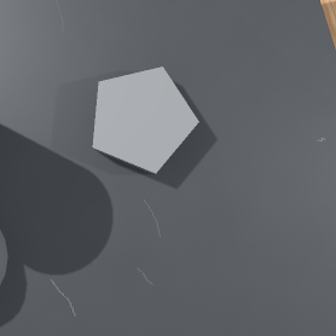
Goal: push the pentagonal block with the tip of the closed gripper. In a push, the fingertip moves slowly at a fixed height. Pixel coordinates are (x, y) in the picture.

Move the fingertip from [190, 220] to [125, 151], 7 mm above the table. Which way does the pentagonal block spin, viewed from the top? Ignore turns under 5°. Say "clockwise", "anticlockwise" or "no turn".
clockwise
